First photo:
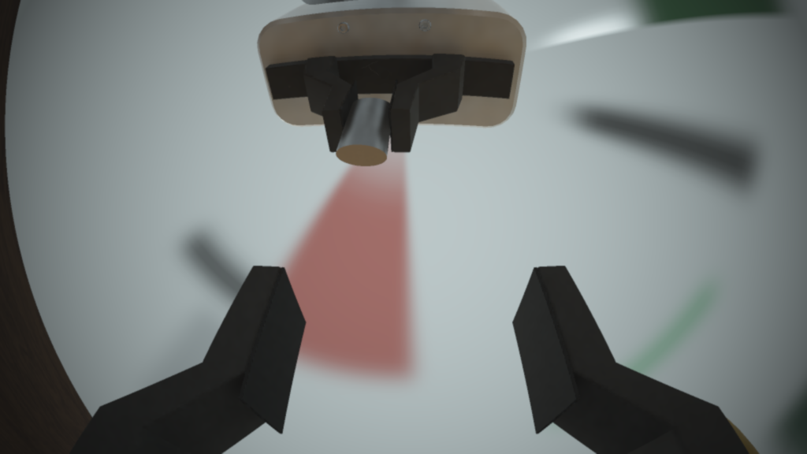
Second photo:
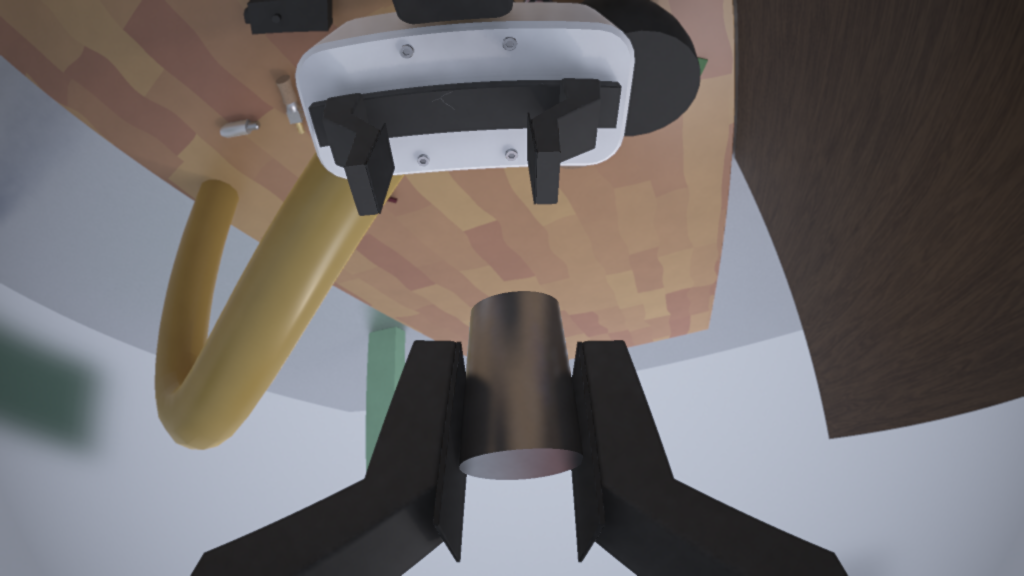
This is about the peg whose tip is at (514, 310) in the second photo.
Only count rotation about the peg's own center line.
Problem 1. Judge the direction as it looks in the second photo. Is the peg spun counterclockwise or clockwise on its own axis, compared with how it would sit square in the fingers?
counterclockwise
